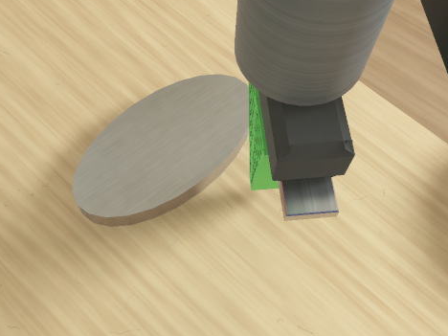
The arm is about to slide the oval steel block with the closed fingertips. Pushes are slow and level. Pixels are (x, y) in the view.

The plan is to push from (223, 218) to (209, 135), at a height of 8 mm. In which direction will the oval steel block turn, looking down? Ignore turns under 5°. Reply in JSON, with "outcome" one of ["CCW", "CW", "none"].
{"outcome": "CCW"}

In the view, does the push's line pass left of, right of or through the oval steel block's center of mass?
Right of it

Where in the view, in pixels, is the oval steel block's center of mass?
(167, 147)

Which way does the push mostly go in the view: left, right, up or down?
up
